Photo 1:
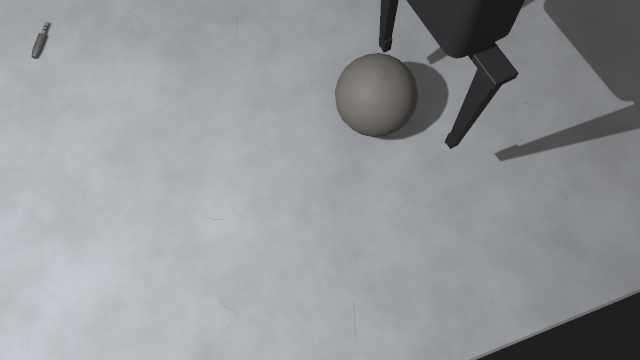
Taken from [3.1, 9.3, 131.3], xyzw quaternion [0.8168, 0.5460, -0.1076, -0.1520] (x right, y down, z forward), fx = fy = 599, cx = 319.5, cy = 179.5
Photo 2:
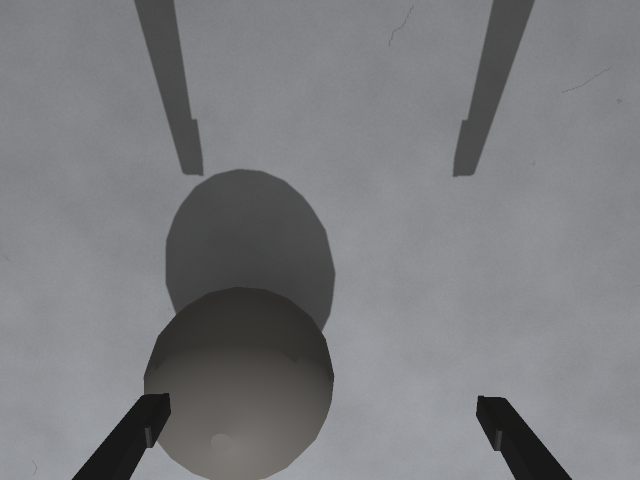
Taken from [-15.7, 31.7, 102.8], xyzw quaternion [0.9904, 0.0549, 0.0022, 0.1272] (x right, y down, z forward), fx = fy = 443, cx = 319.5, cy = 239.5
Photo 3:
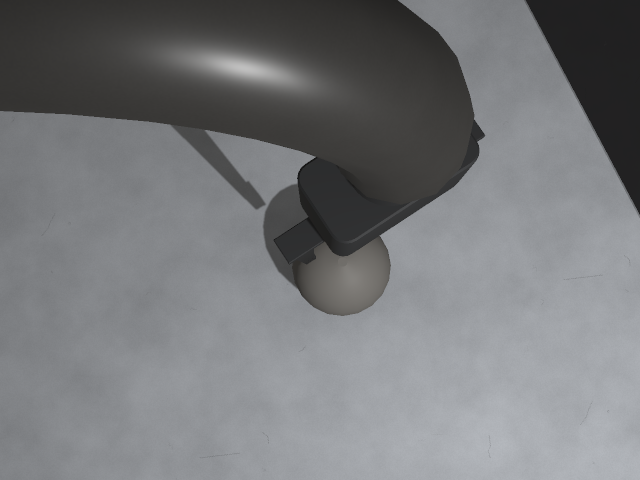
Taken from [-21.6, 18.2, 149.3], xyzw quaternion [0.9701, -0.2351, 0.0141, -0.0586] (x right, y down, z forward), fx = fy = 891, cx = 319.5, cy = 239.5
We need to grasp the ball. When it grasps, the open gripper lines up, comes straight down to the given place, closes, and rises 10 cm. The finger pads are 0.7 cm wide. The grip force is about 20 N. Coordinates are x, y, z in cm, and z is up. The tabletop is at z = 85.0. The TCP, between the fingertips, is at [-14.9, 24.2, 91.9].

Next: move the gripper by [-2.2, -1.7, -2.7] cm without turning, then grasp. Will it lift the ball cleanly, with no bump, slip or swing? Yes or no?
Yes

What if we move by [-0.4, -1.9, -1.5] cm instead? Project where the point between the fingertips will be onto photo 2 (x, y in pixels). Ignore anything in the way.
[303, 426]

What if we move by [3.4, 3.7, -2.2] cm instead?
[445, 268]
